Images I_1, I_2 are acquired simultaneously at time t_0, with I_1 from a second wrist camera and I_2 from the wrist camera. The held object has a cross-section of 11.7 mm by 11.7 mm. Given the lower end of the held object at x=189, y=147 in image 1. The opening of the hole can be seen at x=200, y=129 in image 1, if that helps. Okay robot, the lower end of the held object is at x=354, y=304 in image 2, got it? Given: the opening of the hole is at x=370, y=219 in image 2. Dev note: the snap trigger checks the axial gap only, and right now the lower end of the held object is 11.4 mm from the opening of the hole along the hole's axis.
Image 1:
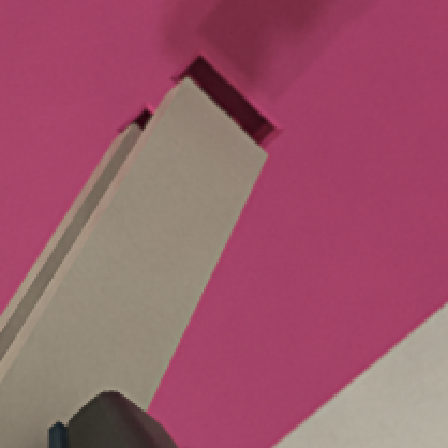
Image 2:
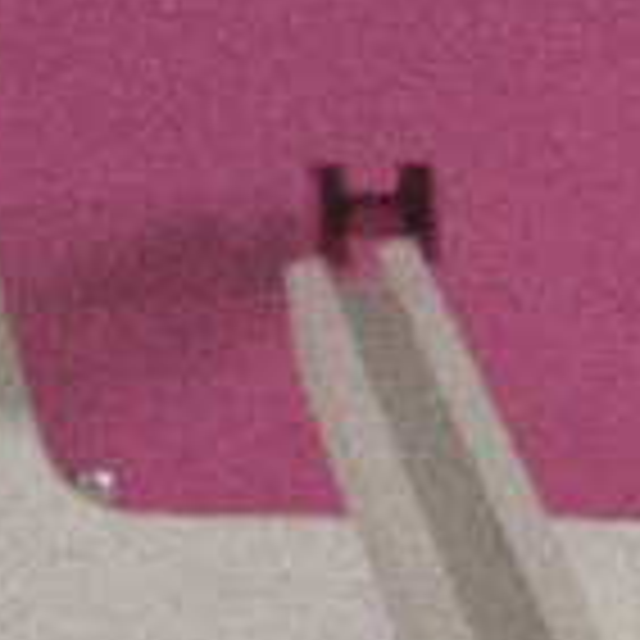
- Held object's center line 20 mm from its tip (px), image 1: x=131, y=252
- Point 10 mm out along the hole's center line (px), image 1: x=197, y=155
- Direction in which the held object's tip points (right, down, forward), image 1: [0.37, -0.55, 0.75]
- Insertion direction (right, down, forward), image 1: [0.15, -0.35, 0.92]
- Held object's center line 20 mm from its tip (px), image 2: x=412, y=445
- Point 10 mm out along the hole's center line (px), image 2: x=358, y=281
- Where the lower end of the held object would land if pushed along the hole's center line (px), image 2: x=366, y=232
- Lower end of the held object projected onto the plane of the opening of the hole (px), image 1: x=192, y=117

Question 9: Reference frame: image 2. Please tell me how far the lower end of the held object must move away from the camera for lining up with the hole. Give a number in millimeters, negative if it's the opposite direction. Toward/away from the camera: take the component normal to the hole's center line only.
-2

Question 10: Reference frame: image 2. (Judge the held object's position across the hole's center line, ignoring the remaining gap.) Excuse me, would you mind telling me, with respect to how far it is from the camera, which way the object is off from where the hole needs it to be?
Too far from the camera

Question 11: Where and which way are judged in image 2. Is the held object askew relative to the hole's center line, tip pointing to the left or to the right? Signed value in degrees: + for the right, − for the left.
-19

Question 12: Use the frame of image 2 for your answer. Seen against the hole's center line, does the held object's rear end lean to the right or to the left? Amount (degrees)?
19° right

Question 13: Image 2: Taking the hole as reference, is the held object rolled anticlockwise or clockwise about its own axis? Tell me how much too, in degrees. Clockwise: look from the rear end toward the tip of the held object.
0°

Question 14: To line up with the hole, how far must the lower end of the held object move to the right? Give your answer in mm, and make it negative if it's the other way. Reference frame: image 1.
+1

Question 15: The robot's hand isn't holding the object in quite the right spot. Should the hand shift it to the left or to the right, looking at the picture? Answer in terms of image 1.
It should shift it to the right.

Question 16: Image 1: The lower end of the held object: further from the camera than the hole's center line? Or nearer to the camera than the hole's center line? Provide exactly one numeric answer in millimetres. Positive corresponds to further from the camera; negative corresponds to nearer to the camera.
-1
